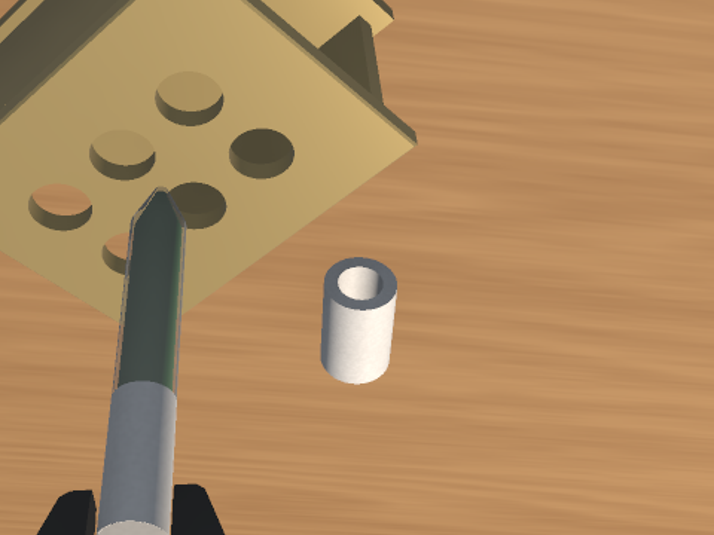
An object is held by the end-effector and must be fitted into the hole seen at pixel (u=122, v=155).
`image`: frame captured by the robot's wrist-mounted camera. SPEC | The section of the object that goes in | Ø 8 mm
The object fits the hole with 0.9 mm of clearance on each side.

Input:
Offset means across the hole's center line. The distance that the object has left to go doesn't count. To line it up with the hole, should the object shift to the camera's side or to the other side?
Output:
the camera's side

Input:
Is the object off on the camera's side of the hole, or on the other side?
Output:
the other side

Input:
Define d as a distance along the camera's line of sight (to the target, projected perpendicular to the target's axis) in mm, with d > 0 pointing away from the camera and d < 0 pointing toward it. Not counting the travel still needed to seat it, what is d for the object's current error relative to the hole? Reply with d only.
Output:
4.0

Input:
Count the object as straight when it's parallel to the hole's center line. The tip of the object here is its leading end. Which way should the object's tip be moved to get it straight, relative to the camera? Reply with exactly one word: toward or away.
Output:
away

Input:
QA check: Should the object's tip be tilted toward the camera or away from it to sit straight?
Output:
The tip should be tilted 1.9° away from the camera.

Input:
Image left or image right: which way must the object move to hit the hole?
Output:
Image left

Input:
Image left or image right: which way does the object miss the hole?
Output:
Image right

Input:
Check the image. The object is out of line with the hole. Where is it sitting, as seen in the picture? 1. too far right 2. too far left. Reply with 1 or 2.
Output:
1
